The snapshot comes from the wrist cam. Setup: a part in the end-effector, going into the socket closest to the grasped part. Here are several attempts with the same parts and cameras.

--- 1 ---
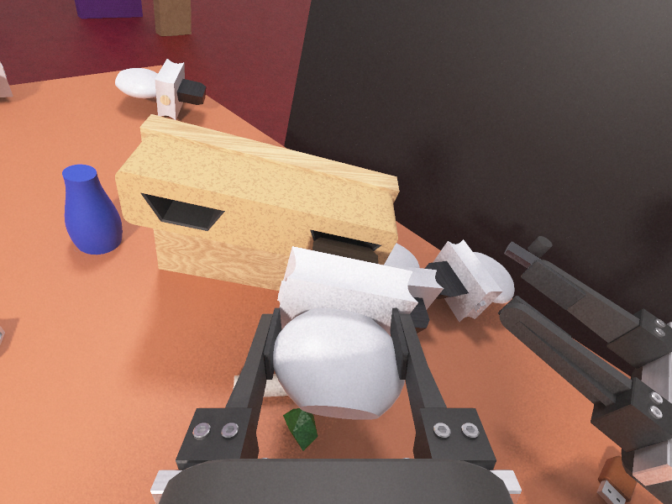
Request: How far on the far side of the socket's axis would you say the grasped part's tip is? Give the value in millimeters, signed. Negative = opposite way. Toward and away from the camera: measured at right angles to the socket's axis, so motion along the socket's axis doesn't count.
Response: -0.3
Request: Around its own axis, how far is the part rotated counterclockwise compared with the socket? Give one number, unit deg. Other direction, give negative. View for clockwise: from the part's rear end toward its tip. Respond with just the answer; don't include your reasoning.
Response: 0
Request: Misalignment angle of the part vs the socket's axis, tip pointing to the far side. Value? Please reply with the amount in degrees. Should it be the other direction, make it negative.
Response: 0
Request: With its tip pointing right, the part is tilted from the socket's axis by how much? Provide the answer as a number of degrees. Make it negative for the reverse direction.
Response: 0
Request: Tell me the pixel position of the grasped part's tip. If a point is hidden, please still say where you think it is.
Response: (342, 249)
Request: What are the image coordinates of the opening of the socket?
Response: (342, 248)
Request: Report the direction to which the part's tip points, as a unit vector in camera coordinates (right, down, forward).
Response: [0.02, -0.72, 0.70]

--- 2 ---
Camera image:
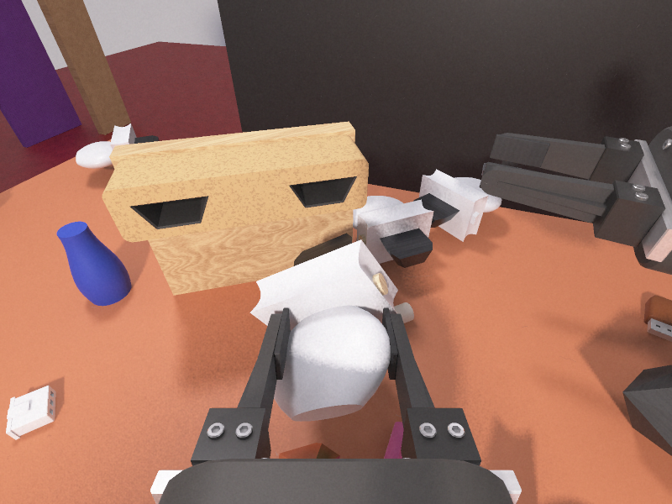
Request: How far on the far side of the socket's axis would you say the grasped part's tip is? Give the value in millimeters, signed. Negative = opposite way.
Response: 13.2
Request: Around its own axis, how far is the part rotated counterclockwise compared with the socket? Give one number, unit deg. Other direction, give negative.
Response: 30
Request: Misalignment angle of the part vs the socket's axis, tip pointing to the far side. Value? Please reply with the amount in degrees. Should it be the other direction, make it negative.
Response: -2
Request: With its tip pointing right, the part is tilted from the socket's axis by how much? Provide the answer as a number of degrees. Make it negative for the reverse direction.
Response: 15
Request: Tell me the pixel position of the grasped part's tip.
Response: (328, 248)
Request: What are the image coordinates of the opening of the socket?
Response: (324, 193)
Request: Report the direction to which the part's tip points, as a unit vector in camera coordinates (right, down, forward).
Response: [0.00, -0.73, 0.69]

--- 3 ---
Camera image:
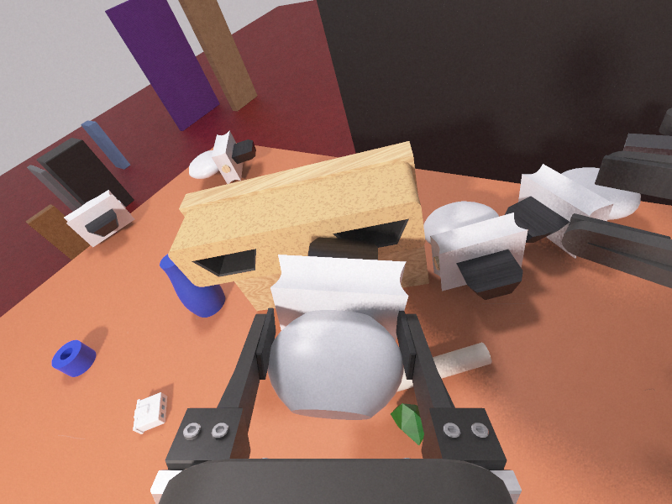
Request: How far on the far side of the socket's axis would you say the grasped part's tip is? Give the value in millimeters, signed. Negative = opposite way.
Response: 3.4
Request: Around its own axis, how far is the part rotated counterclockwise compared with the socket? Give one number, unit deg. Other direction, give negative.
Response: -15
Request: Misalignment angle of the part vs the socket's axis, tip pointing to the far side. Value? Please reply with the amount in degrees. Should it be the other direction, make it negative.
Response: -3
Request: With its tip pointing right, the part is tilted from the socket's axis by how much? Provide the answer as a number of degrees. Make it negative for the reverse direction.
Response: 4
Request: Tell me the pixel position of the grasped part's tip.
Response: (344, 245)
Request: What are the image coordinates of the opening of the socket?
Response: (373, 237)
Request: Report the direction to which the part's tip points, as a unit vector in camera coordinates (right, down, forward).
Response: [0.07, -0.76, 0.64]

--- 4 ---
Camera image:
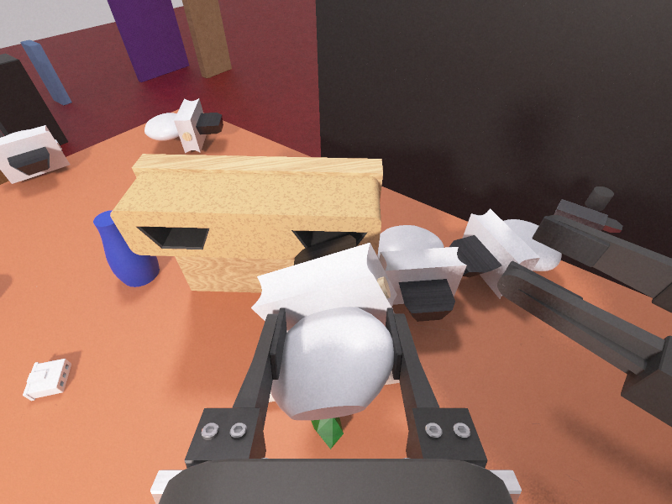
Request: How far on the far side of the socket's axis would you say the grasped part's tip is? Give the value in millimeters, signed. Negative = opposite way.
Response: 2.9
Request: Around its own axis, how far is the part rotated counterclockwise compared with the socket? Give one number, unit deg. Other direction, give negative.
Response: 24
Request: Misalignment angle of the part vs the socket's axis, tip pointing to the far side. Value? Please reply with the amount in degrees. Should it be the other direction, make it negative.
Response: 0
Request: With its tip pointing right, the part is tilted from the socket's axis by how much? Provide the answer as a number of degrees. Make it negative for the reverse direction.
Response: -2
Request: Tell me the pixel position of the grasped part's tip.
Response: (329, 248)
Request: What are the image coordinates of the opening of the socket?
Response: (329, 242)
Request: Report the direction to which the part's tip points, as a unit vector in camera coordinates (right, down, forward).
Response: [0.00, -0.73, 0.69]
